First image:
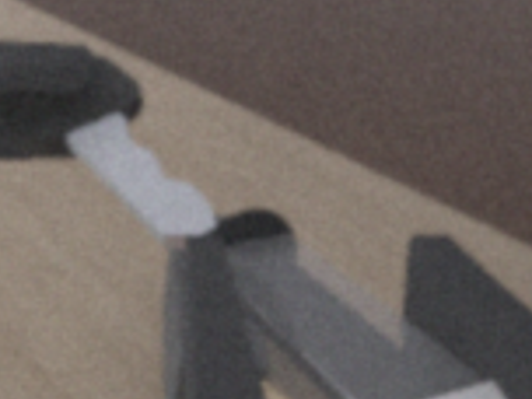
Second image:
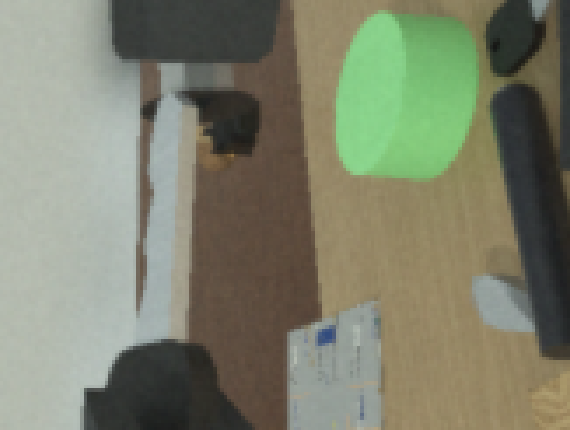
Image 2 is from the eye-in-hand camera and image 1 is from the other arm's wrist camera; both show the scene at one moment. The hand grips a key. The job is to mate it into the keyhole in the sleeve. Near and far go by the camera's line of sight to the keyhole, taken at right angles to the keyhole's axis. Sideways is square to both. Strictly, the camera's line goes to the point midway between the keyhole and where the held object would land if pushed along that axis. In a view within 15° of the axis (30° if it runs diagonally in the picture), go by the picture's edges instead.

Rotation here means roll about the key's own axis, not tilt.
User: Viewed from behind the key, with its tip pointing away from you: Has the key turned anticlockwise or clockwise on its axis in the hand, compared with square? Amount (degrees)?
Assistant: Clockwise, 15°
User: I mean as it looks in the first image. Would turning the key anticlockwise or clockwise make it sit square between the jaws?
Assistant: Clockwise
